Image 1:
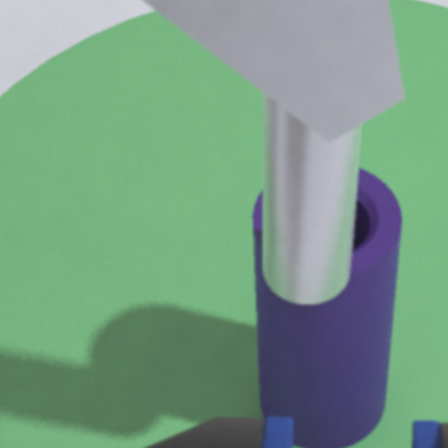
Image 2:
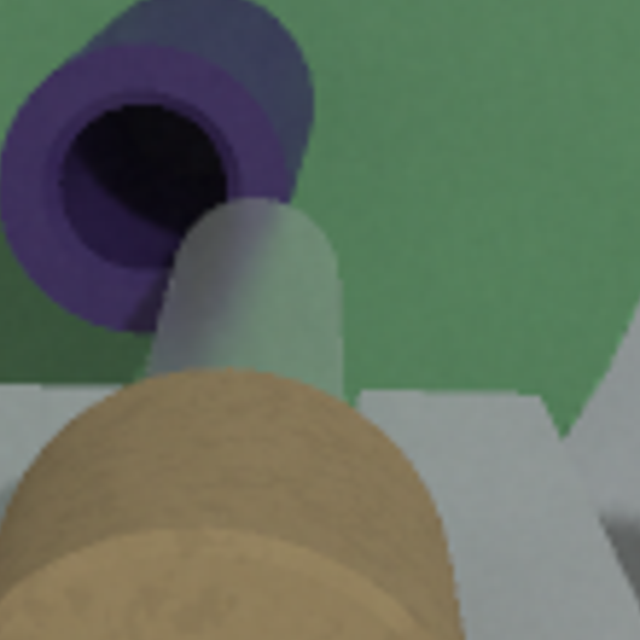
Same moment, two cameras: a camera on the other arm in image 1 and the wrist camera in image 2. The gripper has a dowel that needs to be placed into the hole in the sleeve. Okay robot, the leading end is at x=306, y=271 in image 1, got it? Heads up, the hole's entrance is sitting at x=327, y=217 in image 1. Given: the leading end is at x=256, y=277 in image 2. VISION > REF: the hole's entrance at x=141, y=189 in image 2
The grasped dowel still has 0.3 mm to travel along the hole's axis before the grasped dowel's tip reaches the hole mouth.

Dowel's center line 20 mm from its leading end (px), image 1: x=311, y=141
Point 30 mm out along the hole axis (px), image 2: x=65, y=308
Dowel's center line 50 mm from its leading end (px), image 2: x=225, y=563
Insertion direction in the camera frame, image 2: [0.00, -0.10, 0.99]
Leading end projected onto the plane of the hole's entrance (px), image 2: x=256, y=276
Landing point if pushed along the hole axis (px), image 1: x=306, y=273
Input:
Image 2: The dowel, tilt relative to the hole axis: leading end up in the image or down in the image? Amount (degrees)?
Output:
0°
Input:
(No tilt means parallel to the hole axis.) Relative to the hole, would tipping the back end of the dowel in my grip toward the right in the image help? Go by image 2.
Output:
No
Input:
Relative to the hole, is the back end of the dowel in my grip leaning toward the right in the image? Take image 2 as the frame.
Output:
Yes
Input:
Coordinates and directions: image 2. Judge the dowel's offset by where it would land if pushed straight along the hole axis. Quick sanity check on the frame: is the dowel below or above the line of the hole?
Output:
Below
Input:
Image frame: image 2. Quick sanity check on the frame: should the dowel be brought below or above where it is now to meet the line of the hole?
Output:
Above
